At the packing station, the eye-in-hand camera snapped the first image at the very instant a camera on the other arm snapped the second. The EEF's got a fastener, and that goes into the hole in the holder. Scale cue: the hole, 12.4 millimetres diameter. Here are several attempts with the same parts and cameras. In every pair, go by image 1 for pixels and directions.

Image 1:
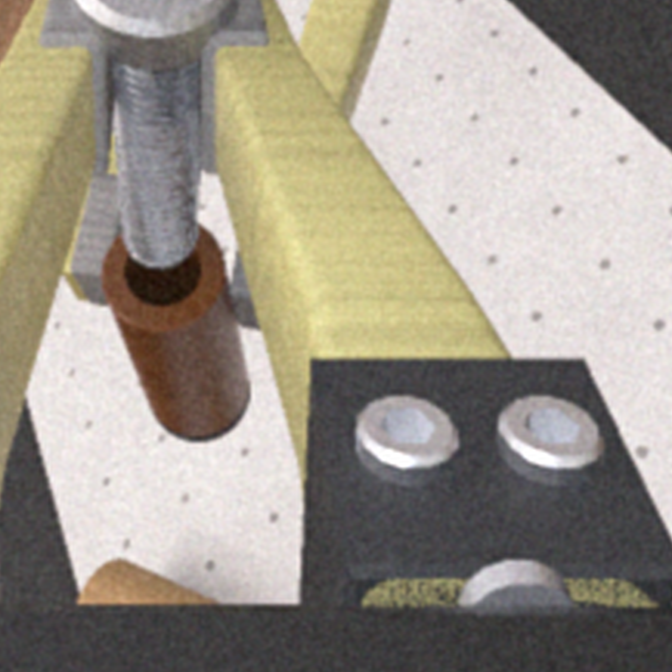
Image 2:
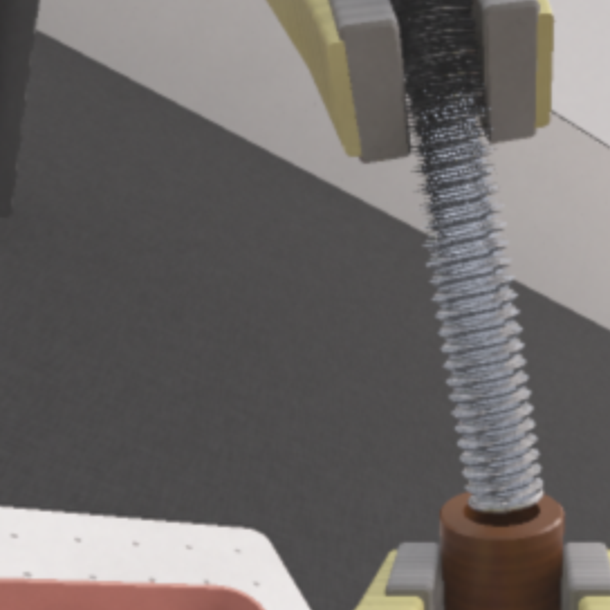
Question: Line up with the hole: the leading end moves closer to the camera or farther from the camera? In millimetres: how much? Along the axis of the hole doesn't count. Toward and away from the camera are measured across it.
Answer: closer, 4.2 mm

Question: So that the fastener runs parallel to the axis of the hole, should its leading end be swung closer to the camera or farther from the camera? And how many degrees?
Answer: closer, 7°

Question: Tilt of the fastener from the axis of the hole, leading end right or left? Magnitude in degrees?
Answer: left, 5°

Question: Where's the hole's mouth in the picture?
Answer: (162, 269)

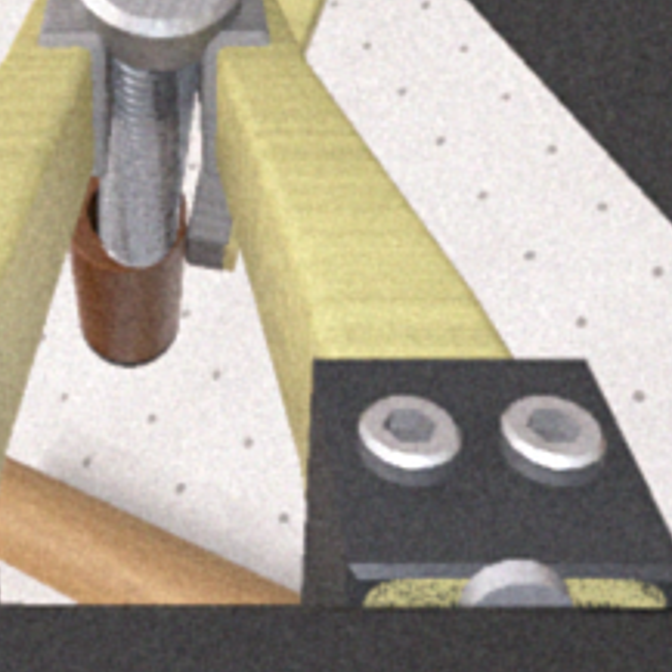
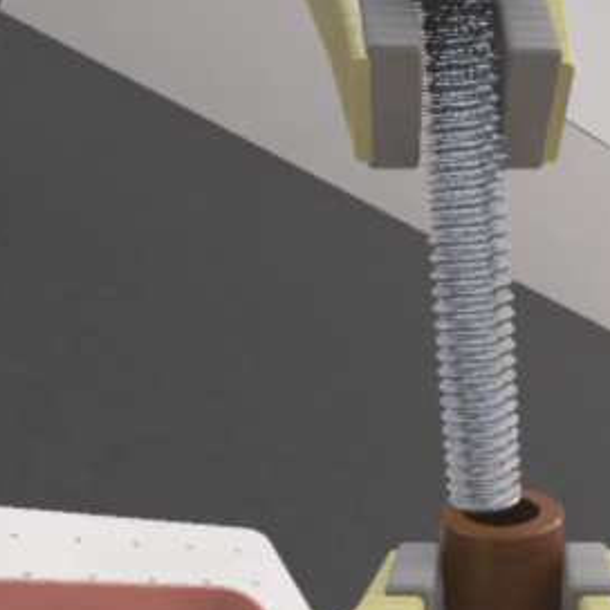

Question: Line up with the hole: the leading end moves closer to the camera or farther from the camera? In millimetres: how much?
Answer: farther, 4.0 mm

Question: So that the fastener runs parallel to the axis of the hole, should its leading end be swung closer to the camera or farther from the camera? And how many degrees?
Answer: 0°

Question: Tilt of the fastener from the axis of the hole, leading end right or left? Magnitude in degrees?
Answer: left, 2°

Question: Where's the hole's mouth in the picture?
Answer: (125, 211)

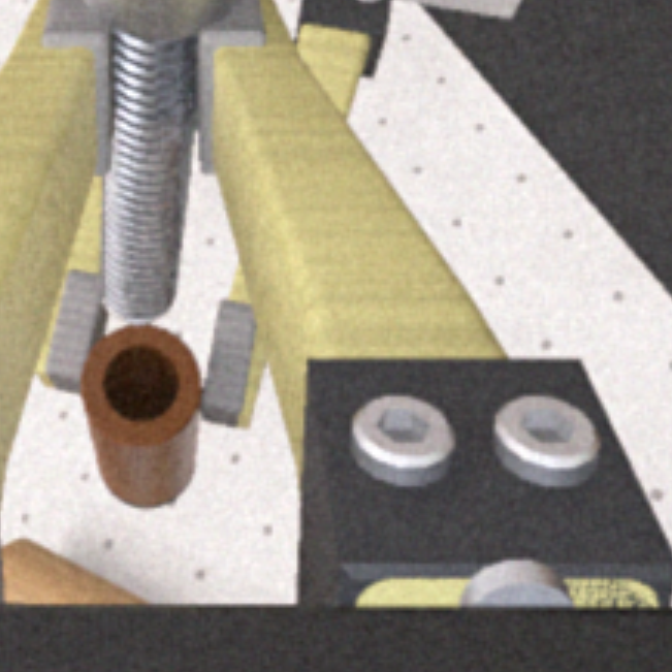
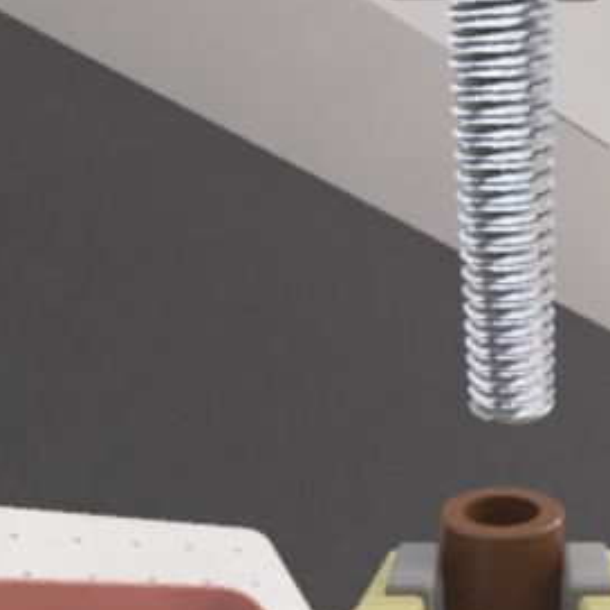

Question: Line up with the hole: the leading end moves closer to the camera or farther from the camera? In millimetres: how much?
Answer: closer, 8.5 mm

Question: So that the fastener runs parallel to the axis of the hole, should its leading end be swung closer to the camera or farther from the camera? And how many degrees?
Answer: farther, 10°

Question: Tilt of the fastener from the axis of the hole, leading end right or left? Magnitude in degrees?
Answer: left, 4°

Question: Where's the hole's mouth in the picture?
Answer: (141, 383)
